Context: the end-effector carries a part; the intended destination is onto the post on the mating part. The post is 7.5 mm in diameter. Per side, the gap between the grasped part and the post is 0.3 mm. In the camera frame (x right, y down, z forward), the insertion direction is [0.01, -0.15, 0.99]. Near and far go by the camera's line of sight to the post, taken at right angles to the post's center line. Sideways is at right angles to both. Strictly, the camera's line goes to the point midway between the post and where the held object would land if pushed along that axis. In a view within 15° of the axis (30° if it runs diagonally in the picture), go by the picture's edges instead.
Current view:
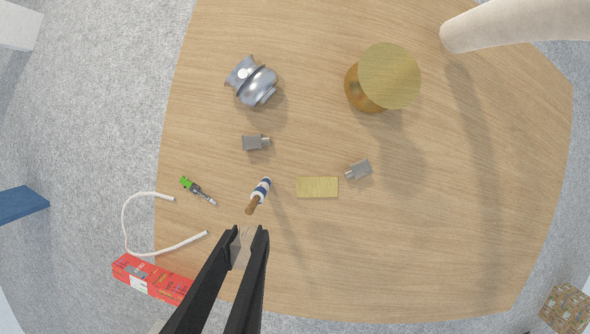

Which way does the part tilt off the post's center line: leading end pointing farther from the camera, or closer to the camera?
Closer

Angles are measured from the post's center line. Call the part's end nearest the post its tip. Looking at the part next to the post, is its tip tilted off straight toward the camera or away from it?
Its tip is tilted off toward the camera.

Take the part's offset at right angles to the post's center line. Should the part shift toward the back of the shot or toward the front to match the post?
Toward the front

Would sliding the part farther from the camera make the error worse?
Yes
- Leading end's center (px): (252, 231)
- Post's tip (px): (248, 211)
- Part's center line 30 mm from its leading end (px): (243, 254)
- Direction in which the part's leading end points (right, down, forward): [0.05, -0.28, 0.96]
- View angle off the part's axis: 34 degrees
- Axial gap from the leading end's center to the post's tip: 22.0 mm
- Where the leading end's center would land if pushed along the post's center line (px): (257, 220)
